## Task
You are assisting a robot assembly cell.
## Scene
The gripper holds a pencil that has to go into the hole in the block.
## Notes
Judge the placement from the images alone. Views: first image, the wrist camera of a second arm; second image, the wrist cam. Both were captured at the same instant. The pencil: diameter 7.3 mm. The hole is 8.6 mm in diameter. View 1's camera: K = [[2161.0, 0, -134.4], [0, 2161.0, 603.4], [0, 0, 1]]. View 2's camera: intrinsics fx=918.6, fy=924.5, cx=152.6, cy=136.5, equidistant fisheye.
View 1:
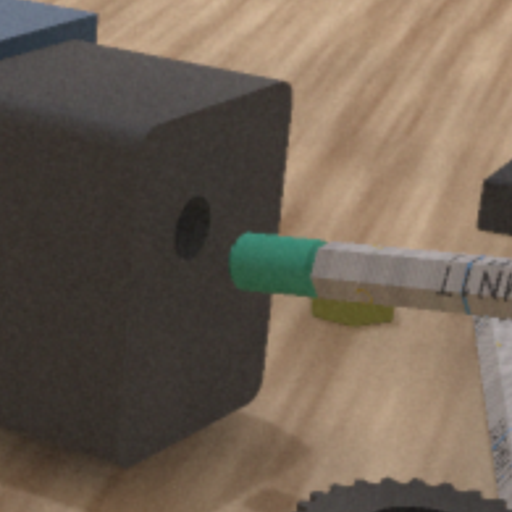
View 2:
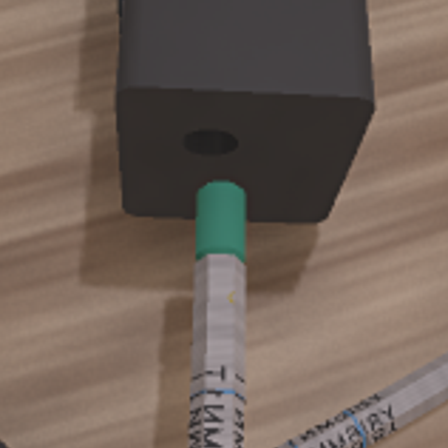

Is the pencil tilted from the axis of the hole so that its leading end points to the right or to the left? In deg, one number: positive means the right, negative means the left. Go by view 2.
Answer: 0
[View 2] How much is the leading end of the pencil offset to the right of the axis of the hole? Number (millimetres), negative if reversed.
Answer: 1.9
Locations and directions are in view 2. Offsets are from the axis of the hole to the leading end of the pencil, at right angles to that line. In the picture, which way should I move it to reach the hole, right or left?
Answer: left
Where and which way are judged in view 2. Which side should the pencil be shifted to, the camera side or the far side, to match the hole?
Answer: The camera side, 3.6 mm.
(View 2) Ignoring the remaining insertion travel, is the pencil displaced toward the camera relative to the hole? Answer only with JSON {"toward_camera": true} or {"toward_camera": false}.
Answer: {"toward_camera": false}
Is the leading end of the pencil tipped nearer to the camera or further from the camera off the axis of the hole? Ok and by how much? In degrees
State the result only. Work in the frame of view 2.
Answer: further, 8°
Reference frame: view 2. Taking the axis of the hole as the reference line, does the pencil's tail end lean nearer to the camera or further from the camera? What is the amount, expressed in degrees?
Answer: nearer, 8°
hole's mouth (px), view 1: [192, 228]
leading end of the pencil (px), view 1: [239, 260]
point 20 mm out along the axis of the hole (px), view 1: [329, 262]
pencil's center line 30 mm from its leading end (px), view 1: [454, 283]
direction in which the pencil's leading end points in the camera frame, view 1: [-0.76, -0.19, 0.63]
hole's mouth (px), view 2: [209, 142]
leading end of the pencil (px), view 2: [221, 190]
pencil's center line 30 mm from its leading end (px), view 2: [217, 379]
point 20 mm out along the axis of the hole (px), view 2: [206, 269]
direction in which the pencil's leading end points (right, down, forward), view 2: [0.05, -0.82, 0.57]
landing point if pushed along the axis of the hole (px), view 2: [222, 153]
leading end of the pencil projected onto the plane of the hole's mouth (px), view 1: [199, 250]
